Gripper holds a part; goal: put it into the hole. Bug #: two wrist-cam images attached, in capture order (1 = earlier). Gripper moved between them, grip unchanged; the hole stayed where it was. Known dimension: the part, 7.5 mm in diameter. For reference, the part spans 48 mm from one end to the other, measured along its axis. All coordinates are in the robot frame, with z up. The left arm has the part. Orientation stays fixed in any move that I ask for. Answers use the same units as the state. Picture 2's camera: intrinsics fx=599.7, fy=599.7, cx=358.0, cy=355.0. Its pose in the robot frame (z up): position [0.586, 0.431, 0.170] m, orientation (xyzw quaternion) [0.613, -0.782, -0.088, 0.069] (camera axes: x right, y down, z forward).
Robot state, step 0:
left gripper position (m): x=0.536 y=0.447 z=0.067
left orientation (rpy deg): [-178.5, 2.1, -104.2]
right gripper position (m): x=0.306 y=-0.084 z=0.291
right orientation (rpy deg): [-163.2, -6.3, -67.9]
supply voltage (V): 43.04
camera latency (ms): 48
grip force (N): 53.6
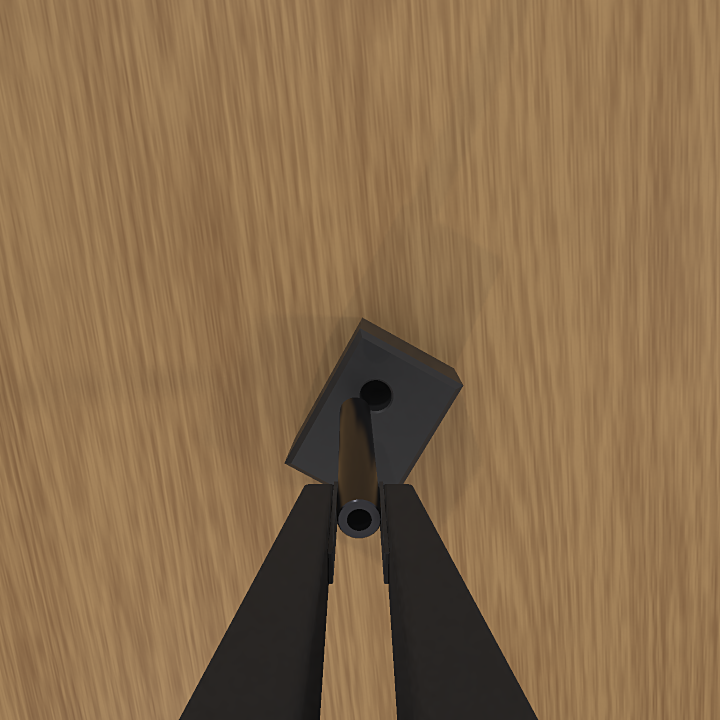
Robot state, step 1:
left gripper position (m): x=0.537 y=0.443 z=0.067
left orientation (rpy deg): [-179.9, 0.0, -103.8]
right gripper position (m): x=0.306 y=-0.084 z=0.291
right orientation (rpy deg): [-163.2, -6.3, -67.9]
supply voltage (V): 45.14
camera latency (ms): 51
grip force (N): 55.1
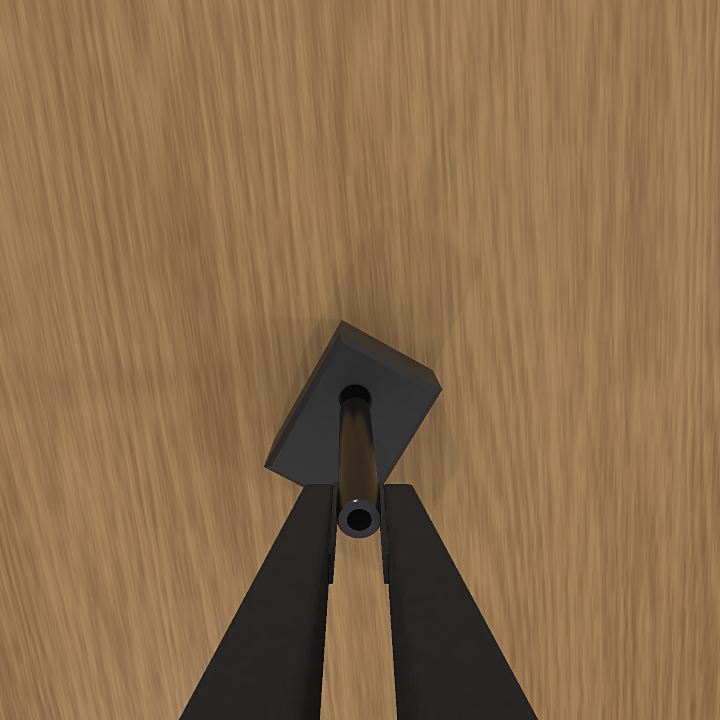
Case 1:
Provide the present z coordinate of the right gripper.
0.291 m
